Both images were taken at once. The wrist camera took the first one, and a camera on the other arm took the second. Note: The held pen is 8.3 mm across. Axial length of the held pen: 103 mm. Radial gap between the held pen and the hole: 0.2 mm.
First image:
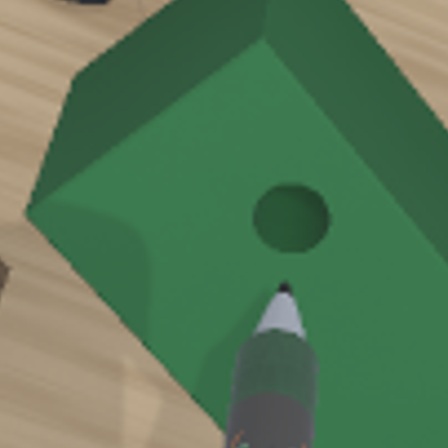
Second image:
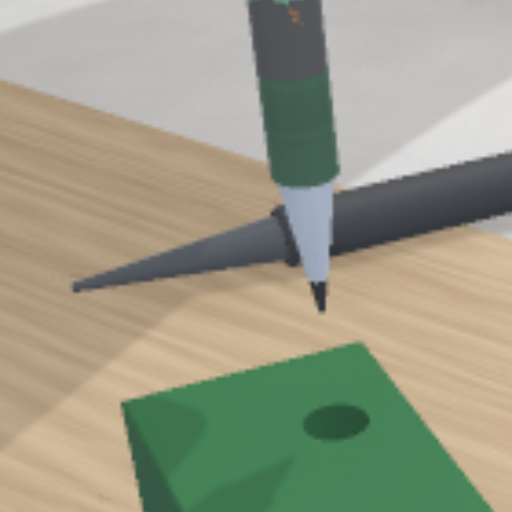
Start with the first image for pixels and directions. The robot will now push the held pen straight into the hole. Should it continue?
Yes. It's lined up and straight, so guide it straight in.
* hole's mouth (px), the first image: (291, 218)
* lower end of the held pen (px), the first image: (285, 284)
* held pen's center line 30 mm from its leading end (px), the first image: (271, 422)
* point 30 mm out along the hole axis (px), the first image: (279, 340)
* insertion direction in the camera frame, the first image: [0.00, -0.50, 0.86]
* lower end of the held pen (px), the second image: (322, 311)
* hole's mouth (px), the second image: (335, 422)
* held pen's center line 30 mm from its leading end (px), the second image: (293, 80)
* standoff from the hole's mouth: 17 mm
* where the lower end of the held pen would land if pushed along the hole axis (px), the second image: (335, 422)
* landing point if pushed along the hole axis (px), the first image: (291, 220)
